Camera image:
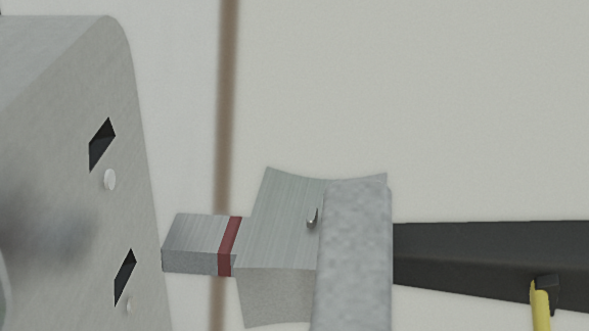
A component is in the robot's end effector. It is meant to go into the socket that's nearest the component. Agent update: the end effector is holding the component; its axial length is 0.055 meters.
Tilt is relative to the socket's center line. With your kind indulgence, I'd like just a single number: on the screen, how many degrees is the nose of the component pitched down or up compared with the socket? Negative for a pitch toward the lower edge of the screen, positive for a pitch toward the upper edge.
+3°
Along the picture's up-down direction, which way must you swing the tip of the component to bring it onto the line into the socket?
Downward
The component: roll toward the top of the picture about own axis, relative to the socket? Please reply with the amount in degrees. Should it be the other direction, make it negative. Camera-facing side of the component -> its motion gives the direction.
-10
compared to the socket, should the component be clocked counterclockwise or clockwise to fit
clockwise
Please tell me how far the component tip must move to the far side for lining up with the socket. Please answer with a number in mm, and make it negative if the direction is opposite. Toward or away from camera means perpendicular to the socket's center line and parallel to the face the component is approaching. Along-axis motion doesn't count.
-0.2
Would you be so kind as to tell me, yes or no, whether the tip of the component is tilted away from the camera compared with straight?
Yes
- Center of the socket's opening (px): [124, 273]
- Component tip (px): [170, 238]
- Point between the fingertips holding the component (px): [359, 229]
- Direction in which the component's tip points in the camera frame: [-0.99, -0.04, 0.15]
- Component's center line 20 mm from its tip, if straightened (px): [364, 242]
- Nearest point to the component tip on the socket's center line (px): [167, 274]
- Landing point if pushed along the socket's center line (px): [127, 237]
